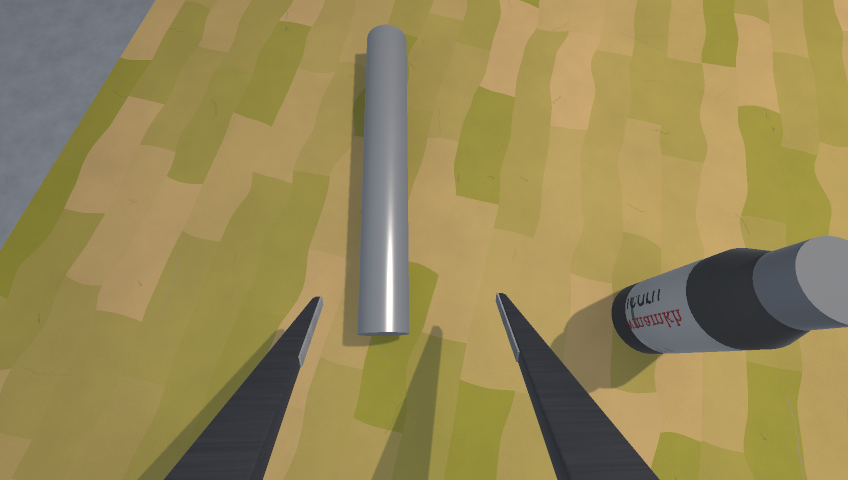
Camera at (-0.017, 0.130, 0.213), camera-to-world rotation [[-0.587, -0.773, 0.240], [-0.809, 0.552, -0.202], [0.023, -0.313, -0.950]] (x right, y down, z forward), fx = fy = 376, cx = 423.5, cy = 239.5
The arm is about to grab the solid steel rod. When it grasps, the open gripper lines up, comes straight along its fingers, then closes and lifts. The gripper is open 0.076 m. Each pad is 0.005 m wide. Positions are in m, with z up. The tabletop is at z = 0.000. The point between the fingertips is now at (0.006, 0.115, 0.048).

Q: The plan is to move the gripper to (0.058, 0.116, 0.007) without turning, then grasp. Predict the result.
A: It swings in the fingers, since they grip too far from its center of mass.
